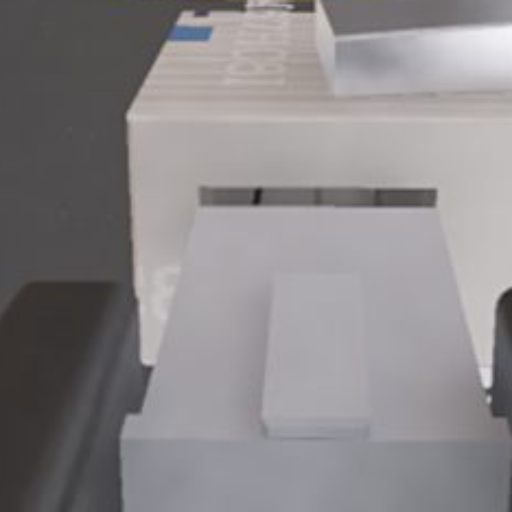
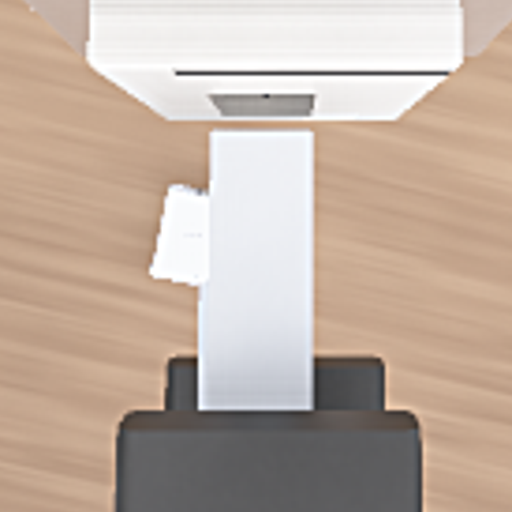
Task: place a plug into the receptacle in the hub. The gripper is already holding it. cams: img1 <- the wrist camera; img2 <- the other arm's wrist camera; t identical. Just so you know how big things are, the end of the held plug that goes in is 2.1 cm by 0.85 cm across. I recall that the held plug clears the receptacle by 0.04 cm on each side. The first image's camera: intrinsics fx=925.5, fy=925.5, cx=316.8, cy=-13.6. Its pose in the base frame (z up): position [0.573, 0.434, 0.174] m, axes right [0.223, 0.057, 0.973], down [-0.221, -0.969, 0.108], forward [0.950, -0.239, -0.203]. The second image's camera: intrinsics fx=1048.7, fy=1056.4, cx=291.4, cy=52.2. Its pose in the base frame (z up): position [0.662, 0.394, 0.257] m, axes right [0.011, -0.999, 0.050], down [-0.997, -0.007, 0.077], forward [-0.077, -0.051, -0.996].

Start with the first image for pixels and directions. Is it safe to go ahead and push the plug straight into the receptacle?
Yes. It's lined up and straight, so push it straight in.
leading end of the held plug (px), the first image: (317, 249)
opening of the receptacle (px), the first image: (317, 233)
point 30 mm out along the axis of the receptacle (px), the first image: (315, 479)
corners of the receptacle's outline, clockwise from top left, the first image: (198, 186), (437, 188), (433, 279), (200, 277)
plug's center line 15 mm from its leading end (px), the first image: (316, 354)
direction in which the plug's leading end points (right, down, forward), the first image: [0.00, -0.24, 0.97]
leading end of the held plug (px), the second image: (264, 137)
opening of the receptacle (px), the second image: (264, 106)
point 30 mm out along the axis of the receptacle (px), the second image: (263, 440)
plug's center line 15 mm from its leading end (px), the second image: (263, 301)
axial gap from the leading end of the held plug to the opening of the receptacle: 2.8 mm
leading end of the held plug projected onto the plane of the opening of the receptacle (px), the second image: (264, 106)
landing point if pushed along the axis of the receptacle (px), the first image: (317, 233)
